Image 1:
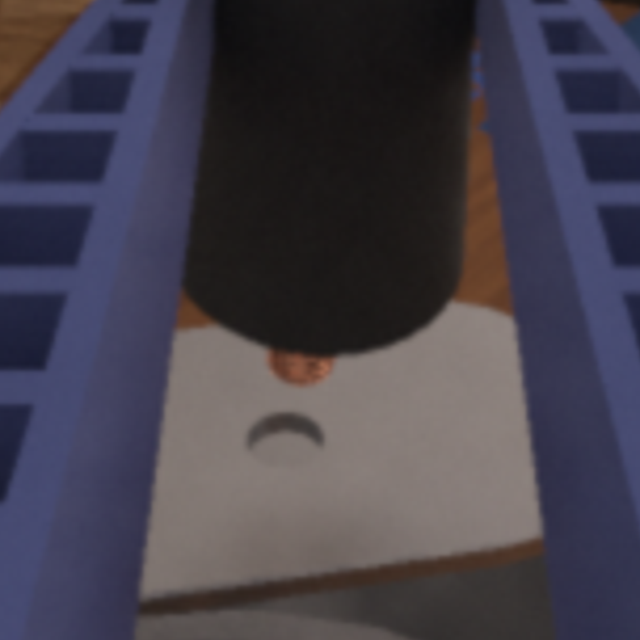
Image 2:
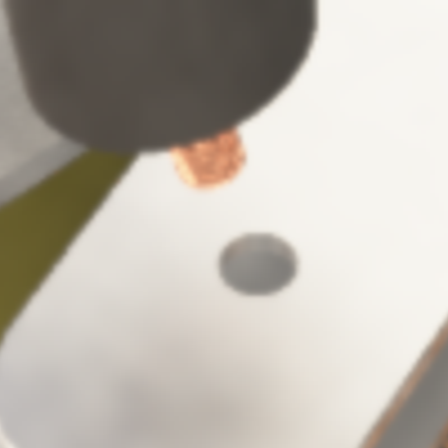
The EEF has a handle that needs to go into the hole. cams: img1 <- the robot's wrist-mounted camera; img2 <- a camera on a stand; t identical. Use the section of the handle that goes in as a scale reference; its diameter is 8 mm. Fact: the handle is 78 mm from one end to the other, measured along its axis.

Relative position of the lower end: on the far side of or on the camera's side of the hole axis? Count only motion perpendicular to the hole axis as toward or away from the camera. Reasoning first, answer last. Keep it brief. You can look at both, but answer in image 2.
Image 2: lower end at (212, 164), hole at (258, 264)
Image 1: lower end at (300, 360), hole at (284, 439)
Let g be the gap along the axis, d the offset away from image 2's camera, and s the offset to the right in image 2
s ≈ -4.5 mm
In image 2 it looks 10.7 mm out along the axis: 0.65 g + 0.76 d + 0.01 s = 10.7
In image 1 it looks 8.3 mm out along the axis: 0.74 g - 0.43 d + 0.51 s = 8.3
Solving: g = 15.1 mm, d = 1.3 mm
So: far side

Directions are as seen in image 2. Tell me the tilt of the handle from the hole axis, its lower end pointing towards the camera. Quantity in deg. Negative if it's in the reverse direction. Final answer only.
2
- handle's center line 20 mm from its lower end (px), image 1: (316, 231)
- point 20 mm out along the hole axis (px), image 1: (282, 300)
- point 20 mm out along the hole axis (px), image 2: (252, 140)
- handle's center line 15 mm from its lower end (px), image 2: (178, 65)
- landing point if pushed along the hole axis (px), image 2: (218, 256)
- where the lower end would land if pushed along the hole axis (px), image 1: (301, 465)
